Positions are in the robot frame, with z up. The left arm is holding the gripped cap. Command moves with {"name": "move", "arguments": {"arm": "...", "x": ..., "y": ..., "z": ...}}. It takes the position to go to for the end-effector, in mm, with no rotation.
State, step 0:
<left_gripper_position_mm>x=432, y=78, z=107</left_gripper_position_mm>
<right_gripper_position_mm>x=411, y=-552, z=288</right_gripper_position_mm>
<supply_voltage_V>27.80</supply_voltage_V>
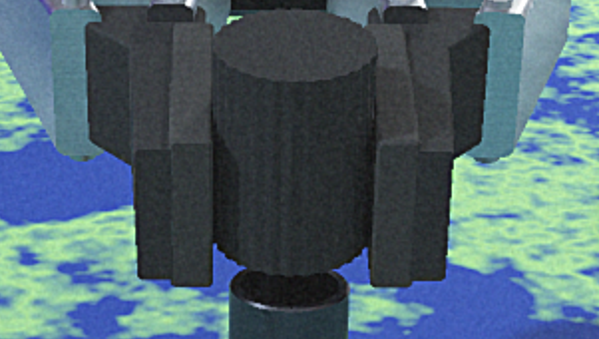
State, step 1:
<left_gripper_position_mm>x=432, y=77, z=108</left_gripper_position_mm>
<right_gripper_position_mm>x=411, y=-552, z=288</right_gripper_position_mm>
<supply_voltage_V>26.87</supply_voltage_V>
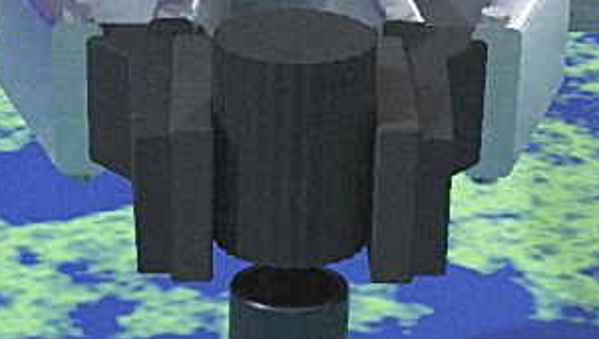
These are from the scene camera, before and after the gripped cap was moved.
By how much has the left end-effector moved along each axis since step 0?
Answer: x=0, y=-1, z=1
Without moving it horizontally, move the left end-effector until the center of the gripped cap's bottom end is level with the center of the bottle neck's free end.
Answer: {"name": "move", "arguments": {"arm": "left", "x": 432, "y": 77, "z": 103}}
